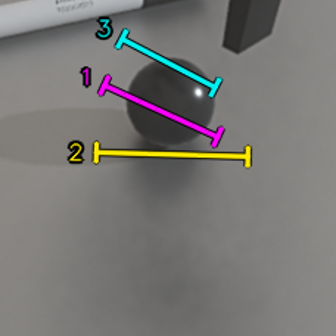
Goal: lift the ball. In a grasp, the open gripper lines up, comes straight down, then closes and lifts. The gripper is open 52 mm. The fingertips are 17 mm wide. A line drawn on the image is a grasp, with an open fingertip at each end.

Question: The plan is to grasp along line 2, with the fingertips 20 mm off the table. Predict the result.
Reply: The fingers miss it, and close on air.
